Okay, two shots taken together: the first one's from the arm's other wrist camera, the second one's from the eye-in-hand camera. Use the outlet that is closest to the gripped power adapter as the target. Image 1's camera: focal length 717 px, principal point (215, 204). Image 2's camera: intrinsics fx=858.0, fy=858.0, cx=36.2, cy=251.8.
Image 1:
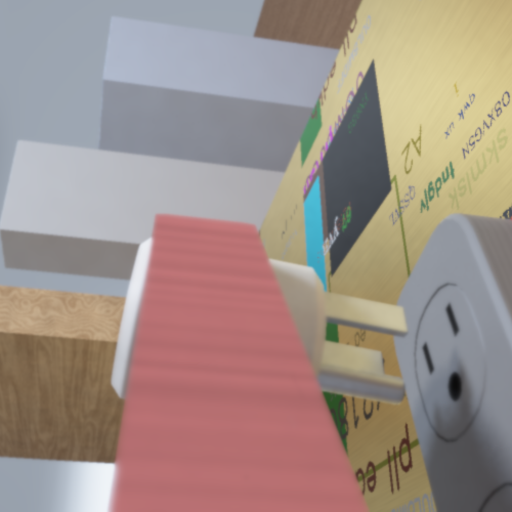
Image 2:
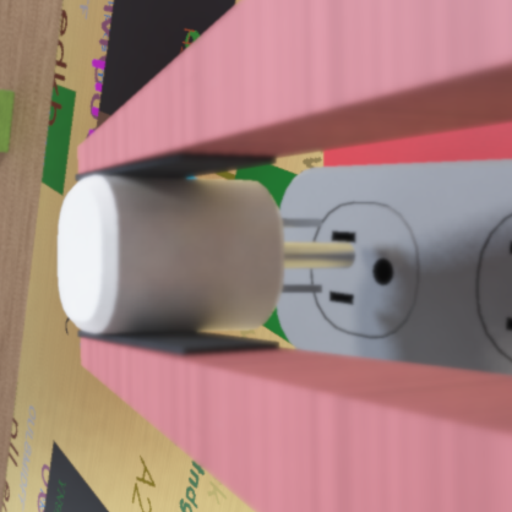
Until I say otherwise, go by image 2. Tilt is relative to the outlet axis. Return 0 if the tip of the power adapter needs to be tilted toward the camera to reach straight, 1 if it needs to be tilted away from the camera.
1
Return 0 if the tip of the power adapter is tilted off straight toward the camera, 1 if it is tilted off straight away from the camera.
0
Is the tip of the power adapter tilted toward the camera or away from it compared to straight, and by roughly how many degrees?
Toward the camera, 7°
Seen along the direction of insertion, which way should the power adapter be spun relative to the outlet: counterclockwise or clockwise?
It should be spun clockwise.
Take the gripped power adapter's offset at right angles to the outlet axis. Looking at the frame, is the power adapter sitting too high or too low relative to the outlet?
Too high
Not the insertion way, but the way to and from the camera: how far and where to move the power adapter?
5.0 mm farther from the camera
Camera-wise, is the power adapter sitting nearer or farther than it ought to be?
nearer
